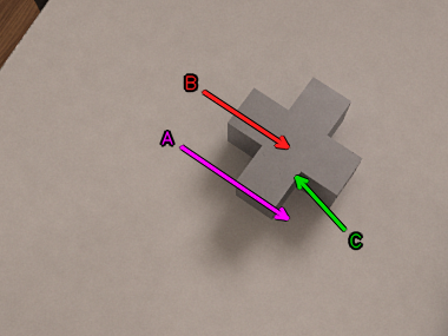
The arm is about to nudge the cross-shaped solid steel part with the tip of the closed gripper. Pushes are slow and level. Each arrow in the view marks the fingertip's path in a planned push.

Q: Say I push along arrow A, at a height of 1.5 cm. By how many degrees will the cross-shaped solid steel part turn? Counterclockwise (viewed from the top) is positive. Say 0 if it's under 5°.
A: 43

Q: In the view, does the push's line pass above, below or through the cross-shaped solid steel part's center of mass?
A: Below it

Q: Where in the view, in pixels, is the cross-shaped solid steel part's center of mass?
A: [292, 149]

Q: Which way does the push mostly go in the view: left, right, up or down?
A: right
